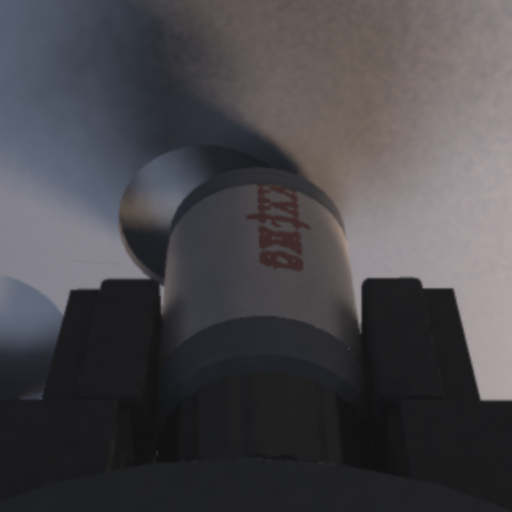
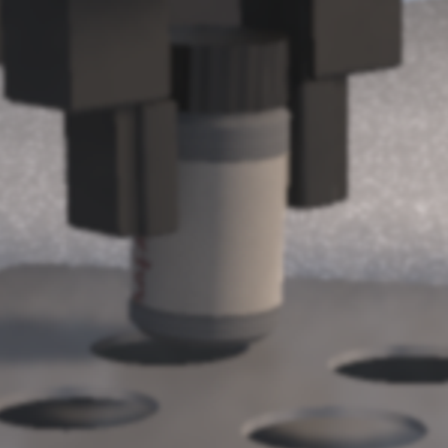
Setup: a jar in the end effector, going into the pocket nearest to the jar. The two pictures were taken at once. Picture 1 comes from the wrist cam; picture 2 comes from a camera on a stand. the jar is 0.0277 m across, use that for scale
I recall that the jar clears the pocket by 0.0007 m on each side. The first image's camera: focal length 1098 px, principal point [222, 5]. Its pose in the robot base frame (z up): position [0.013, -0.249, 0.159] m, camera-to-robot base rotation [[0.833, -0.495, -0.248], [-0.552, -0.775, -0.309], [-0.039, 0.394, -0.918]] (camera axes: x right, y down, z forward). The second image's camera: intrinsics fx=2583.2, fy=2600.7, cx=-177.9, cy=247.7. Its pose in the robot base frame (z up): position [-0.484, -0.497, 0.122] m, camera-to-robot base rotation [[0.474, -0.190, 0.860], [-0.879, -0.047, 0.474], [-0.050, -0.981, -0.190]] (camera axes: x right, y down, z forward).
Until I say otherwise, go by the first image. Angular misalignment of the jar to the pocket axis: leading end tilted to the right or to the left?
Left
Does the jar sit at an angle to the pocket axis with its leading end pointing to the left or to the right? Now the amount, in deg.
2 degrees left
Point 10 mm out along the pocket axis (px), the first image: [205, 262]
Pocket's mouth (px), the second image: [169, 347]
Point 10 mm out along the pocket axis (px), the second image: [167, 293]
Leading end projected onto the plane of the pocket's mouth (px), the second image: [203, 340]
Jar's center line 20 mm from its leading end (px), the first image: [259, 321]
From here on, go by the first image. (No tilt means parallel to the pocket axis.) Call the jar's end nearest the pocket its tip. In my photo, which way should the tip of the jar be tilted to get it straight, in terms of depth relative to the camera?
Away from the camera
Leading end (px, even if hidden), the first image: [256, 232]
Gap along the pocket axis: 2.0 mm
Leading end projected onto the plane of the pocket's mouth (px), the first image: [256, 224]
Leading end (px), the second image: [203, 330]
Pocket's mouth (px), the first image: [208, 224]
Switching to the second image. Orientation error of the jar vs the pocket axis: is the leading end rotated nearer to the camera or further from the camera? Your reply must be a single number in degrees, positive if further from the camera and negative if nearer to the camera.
2
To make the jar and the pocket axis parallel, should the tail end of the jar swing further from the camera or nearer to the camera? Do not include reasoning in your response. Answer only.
Further
